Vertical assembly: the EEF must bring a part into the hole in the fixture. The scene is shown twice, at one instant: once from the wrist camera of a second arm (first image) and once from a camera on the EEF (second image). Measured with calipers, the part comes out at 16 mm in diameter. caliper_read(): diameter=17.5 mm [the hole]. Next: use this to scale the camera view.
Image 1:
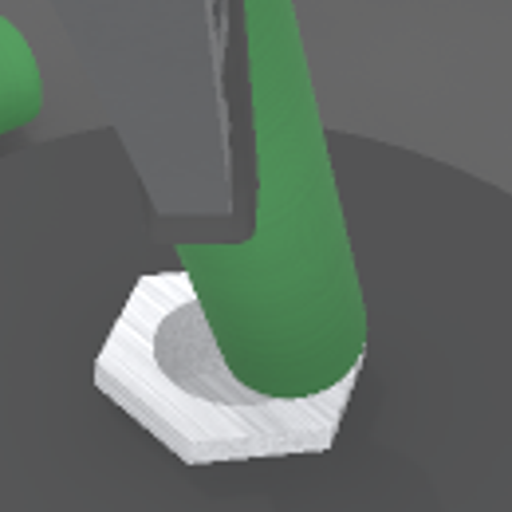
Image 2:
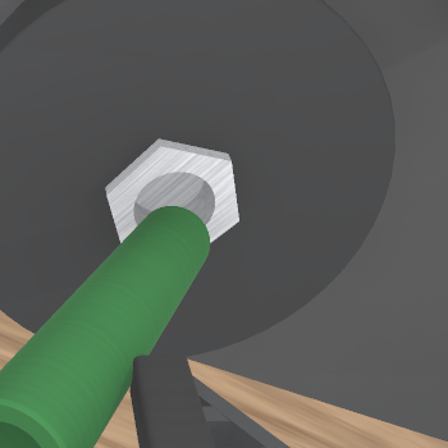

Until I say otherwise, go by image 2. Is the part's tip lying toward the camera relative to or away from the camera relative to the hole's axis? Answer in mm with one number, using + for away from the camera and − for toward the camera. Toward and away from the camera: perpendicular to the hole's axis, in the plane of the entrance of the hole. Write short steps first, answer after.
Image 2: tip at (173, 241), hole at (174, 208)
Image 1: tip at (291, 329), hole at (233, 349)
Let g be the gap along the axis, d the offset away from image 2's camera, and s the offset to the right in image 2
s ≈ -2.0 mm
In image 2 it looks 6.8 mm out along the axis: 0.56 g + 0.83 d + 0.01 s = 6.8
In image 1 it looks 5.9 mm across the axis (right is positive): 0.94 d - 0.34 s = 5.9
Solving: g = 3.9 mm, d = 5.6 mm
So: 5.6

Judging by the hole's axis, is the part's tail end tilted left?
yes

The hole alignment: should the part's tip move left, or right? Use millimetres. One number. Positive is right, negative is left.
2.0

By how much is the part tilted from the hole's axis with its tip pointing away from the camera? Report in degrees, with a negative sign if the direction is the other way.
21
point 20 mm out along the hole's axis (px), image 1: (250, 204)
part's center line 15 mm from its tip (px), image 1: (272, 270)
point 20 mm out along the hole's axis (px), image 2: (189, 265)
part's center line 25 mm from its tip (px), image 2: (137, 288)
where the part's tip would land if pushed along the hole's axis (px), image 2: (170, 231)
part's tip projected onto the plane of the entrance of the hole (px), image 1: (288, 355)

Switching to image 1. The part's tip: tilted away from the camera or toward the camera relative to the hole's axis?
away

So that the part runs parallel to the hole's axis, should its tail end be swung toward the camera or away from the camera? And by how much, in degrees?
away, 26°
